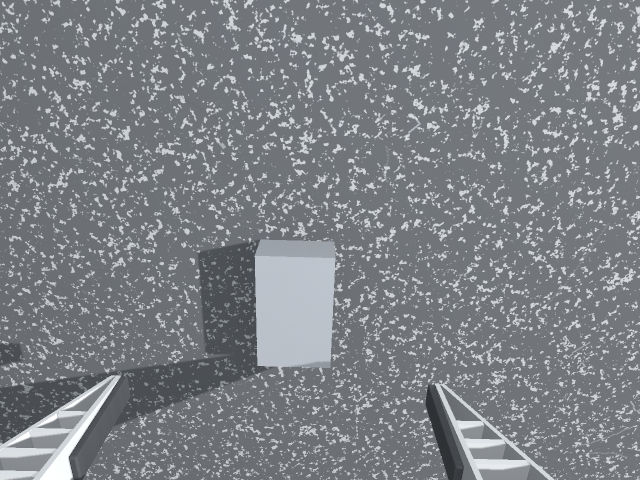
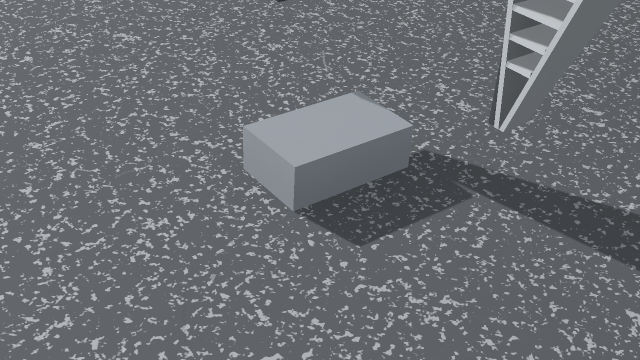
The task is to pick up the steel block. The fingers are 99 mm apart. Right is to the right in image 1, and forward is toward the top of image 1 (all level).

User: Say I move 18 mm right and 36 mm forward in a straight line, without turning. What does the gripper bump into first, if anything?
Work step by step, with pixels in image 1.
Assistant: Path of the gripper's tip: (278, 390) to (334, 295)
Height above the table: 40 mm to 40 mm
Nothing is in the way.
Answer: Nothing
